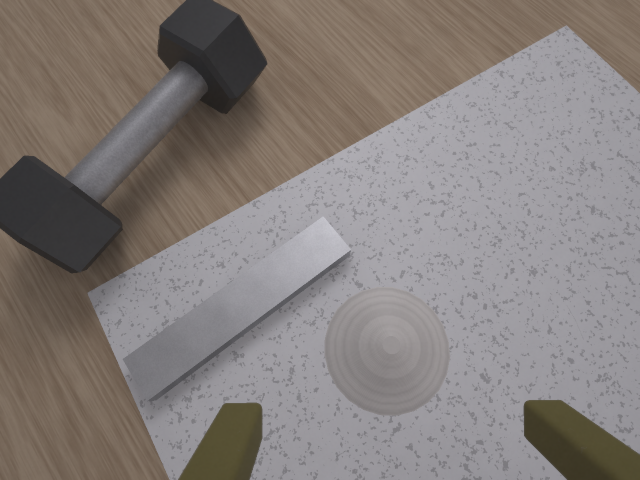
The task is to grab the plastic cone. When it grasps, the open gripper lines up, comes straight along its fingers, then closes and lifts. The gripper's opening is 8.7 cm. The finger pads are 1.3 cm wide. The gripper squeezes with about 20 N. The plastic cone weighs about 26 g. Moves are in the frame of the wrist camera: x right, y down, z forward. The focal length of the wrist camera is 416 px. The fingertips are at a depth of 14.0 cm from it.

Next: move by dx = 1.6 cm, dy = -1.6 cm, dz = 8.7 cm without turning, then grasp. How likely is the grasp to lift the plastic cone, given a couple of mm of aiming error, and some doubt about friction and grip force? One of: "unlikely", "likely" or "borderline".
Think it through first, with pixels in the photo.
Open fingertips: [313, 322] and [472, 320]
Their height above the table: 1.7 cm
Way in: clear.
The fingers overlap it by 0.4 cm from their tips.
They meet a corner or a slope.
That's too steep for friction to hold.
Answer: unlikely
